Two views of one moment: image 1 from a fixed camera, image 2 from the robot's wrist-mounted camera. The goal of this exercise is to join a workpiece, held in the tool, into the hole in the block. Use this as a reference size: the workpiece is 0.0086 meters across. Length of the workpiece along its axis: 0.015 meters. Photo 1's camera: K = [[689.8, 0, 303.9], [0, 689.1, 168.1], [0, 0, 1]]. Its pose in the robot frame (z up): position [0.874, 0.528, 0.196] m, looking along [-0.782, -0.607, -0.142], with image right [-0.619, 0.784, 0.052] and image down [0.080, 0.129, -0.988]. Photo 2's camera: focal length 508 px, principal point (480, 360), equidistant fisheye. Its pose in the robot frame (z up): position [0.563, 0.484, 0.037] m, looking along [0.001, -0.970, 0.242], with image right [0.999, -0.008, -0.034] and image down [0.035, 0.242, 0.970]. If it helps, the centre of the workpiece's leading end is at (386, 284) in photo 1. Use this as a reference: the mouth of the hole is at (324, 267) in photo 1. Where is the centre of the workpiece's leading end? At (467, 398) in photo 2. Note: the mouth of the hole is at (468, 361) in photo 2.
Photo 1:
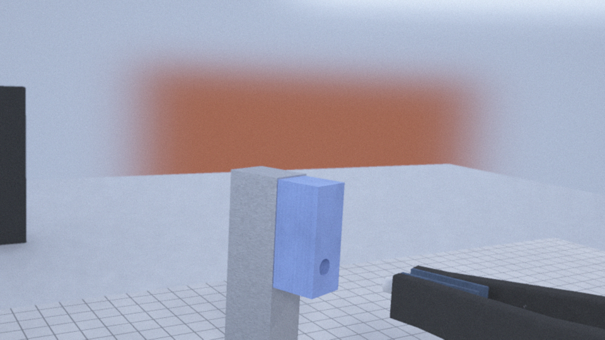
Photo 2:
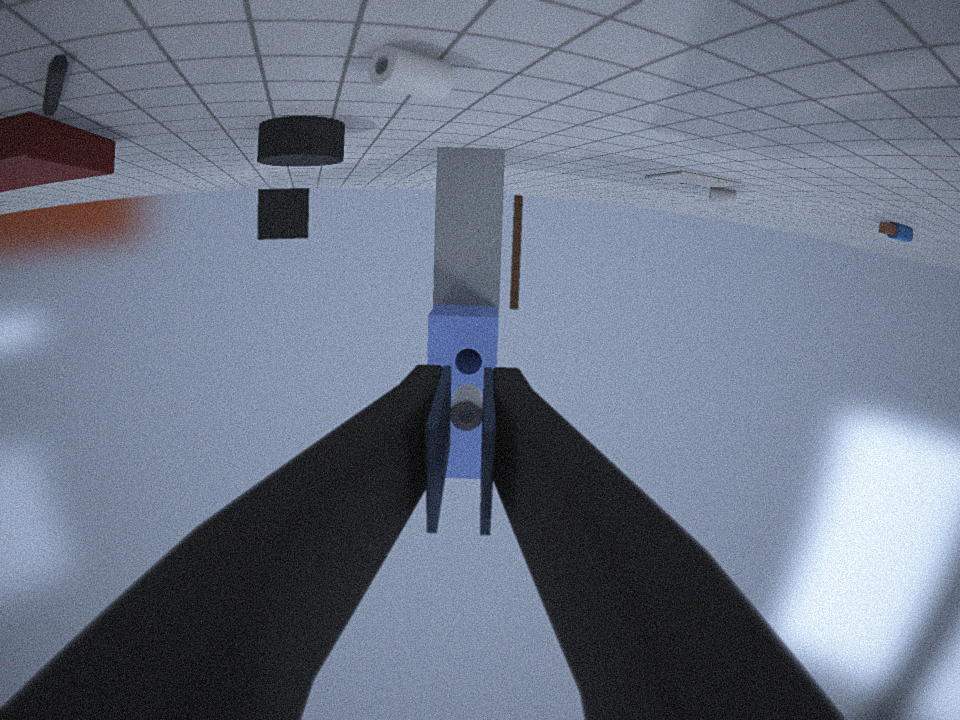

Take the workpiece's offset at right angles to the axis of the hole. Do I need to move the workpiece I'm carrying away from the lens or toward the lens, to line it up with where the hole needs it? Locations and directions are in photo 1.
I need to move it away from the lens.

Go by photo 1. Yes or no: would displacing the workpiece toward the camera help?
No

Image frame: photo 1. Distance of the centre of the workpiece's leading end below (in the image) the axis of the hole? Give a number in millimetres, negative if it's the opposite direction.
+0.3

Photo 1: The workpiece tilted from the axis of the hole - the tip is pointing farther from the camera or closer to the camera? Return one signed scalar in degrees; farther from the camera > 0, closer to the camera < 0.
0

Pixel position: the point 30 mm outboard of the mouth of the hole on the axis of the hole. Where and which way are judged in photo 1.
(368, 278)

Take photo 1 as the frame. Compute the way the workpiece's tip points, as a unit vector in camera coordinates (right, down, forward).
[-0.78, -0.13, 0.61]

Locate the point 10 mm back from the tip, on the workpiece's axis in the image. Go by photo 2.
(466, 409)

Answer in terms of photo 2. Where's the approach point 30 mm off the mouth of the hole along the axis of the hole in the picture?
(465, 385)

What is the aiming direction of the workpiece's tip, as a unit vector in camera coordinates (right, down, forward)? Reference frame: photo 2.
[0.01, -0.24, 0.97]

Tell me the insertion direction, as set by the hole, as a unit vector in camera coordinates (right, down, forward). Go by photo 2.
[0.01, -0.24, 0.97]

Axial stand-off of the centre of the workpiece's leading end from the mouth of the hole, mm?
42.5 mm

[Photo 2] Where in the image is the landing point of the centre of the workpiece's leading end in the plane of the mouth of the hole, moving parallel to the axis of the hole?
(471, 362)

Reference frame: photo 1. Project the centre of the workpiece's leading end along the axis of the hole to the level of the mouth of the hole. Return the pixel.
(323, 267)
